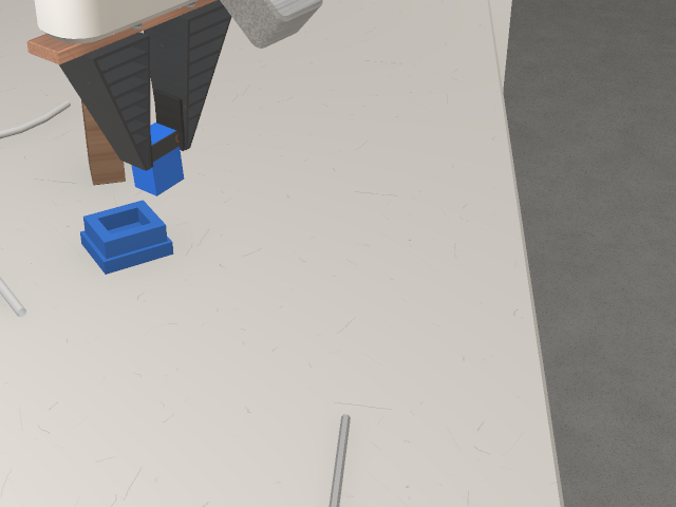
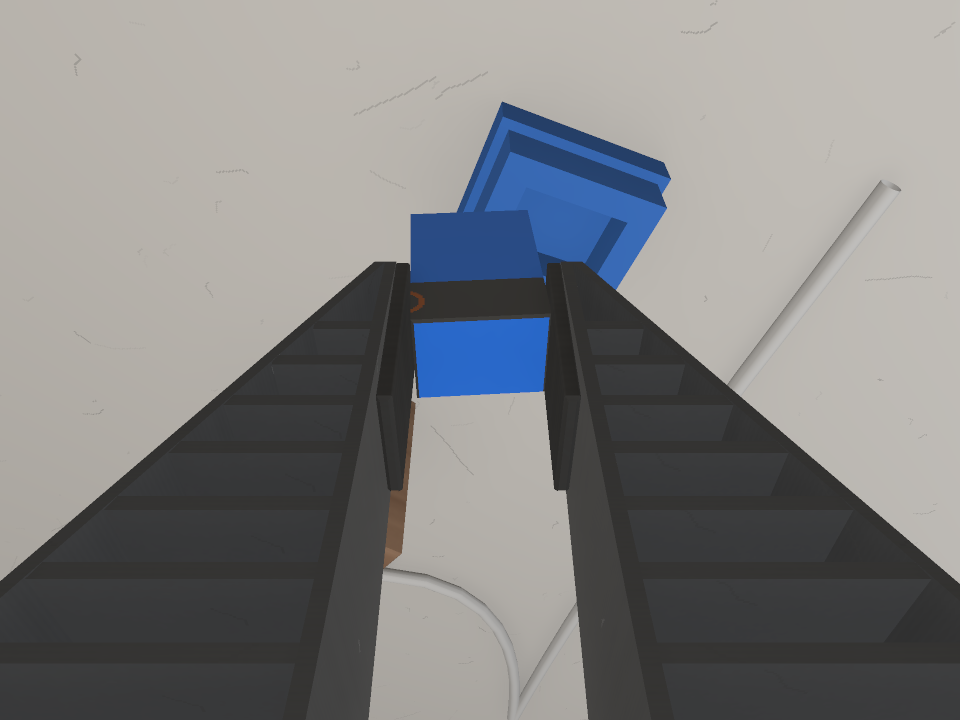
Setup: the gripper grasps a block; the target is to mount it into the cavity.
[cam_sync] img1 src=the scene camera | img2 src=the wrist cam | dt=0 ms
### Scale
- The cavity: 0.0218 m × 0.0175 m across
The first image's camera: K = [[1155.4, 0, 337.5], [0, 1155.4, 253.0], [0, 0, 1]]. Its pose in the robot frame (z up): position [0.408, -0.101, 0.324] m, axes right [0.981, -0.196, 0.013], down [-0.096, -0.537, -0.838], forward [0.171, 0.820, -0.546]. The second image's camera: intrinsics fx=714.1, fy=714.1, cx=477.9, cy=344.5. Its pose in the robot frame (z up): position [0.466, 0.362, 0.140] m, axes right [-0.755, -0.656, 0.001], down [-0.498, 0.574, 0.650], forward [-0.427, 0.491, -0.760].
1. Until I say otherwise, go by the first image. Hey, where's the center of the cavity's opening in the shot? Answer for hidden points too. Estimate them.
(124, 220)
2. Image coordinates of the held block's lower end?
(159, 183)
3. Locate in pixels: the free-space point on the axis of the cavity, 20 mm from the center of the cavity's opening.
(120, 186)
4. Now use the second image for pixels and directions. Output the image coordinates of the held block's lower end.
(469, 249)
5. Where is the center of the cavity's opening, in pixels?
(558, 241)
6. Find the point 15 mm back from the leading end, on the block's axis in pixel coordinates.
(475, 302)
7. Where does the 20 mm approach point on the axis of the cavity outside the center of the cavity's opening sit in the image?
(568, 301)
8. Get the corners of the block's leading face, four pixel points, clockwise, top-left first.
(410, 212), (527, 208), (523, 282), (415, 286)
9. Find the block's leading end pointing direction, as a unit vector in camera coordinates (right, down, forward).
[-0.07, -0.66, 0.75]
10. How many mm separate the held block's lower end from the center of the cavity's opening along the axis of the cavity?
17.0 mm
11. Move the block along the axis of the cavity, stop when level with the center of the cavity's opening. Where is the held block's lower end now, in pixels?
(470, 200)
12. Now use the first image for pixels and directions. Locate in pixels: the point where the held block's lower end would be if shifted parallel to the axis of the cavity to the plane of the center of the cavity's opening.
(162, 212)
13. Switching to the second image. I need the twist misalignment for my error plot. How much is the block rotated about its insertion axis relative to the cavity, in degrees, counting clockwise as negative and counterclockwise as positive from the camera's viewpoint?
21°
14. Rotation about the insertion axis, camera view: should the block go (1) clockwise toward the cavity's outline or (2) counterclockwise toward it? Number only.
1
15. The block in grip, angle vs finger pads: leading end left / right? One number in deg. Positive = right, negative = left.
-4
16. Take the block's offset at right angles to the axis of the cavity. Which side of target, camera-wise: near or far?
Near.
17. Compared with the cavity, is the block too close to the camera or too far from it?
Too close
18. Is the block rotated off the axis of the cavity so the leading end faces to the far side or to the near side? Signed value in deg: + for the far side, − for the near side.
-1
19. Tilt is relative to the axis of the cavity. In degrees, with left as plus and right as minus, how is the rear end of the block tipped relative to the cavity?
-4°
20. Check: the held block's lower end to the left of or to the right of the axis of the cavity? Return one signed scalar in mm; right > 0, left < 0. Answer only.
-16.7
